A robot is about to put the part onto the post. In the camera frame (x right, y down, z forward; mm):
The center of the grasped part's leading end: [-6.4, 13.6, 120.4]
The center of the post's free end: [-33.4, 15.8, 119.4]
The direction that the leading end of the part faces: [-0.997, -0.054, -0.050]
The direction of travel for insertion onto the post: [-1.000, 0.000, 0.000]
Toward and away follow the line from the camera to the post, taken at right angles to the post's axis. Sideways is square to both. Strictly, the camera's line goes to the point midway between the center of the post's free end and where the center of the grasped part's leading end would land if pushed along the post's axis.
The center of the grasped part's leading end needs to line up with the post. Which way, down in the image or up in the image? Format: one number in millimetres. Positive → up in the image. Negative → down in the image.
-2.3

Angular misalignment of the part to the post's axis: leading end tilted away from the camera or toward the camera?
Toward

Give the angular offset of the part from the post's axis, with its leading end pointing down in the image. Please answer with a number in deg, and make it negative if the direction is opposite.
-3

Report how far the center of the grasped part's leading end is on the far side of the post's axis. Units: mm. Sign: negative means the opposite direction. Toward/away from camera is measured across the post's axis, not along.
0.8
